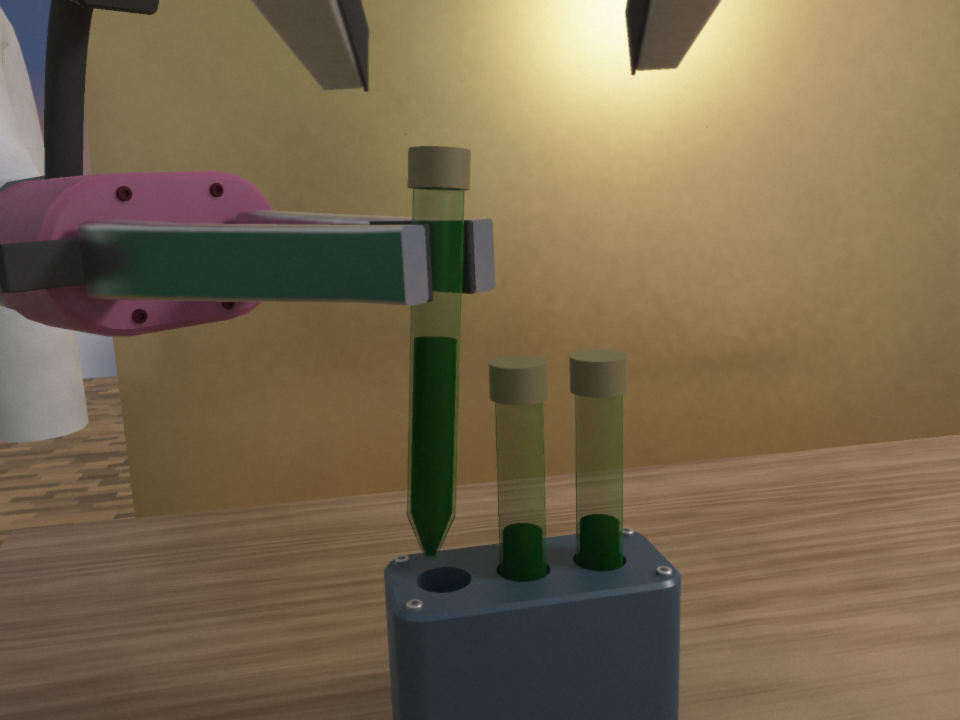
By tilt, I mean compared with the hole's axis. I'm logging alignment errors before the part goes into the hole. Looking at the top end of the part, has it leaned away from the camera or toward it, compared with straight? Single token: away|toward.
away
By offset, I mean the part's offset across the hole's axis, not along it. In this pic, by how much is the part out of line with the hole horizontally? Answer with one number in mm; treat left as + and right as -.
+3.4 mm
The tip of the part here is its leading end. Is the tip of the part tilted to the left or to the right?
The tip is tilted to the left.
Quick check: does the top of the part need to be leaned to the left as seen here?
Yes.
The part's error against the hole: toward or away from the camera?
Toward
